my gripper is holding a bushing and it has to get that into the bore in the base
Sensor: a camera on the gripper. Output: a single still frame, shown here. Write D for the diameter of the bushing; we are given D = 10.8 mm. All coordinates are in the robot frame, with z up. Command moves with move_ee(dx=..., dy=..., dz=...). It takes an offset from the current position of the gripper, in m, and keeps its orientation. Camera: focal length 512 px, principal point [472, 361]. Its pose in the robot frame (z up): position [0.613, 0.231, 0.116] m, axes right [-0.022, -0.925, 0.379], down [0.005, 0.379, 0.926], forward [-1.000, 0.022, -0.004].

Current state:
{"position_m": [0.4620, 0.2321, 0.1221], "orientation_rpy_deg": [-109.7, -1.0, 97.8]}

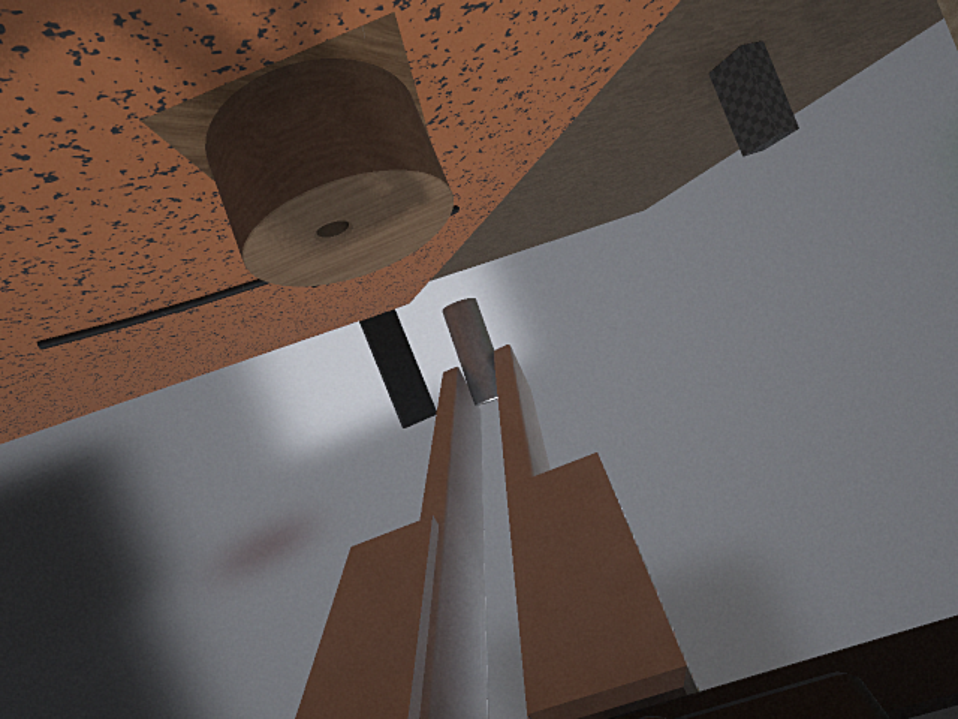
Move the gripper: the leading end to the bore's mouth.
move_ee(dx=-0.0225, dy=0.0302, dz=-0.0422)
